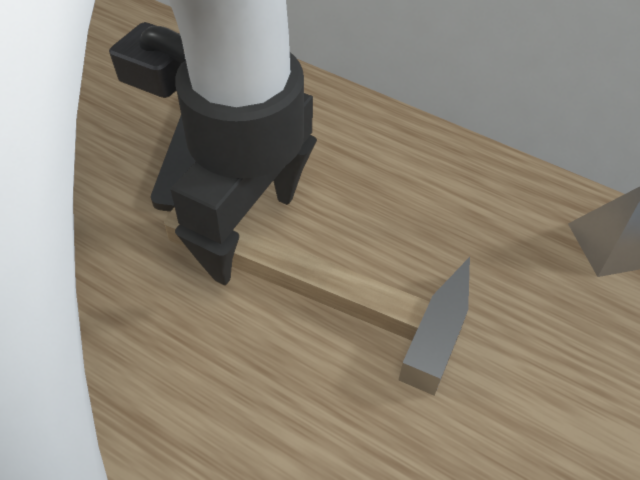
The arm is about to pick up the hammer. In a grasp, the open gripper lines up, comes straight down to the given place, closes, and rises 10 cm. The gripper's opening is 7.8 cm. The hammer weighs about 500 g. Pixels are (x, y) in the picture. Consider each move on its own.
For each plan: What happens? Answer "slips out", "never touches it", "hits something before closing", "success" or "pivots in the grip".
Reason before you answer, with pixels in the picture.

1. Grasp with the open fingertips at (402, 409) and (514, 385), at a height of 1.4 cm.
Way in: clear.
Between the pads: nothing. They close 0.5 cm to the side of it.
Answer: never touches it

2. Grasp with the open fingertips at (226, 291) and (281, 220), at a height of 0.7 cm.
Way in: clear.
The fingers overlap it by 1.3 cm from their tips.
Width at the pads: 2.4 cm
Once gripped, the pads press on it head-on.
Weight: about 500 g
Center of mass: (420, 323), 13.6 cm horizontally from the middle of where it's gripped
That's more twist than the pads can resist.
Answer: pivots in the grip
